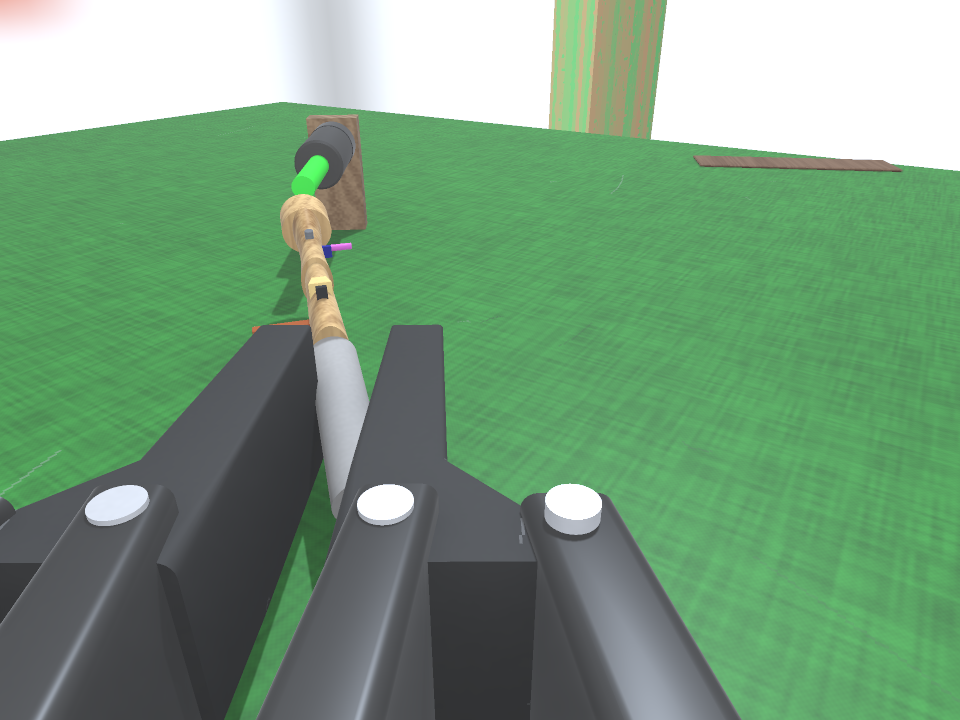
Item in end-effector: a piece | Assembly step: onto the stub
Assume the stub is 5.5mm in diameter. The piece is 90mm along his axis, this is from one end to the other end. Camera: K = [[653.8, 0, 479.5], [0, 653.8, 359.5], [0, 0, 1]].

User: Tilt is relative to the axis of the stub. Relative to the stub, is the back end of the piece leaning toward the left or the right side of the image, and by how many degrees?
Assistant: Toward the right side, 13 degrees
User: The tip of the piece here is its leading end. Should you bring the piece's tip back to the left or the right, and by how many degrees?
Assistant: The right, 13°
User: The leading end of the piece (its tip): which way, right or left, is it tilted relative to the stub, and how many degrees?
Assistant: Left, 13°
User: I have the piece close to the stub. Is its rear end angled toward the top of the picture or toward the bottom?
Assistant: Bottom
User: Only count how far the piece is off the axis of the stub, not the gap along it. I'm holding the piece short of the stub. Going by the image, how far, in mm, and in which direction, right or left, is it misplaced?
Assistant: 0.7 mm, right
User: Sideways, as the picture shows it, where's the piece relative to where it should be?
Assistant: Too far right
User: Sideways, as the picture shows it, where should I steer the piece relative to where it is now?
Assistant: Further left
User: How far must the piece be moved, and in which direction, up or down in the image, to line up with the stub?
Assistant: 4.7 mm up
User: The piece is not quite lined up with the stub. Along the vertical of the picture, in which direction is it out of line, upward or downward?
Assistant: Downward
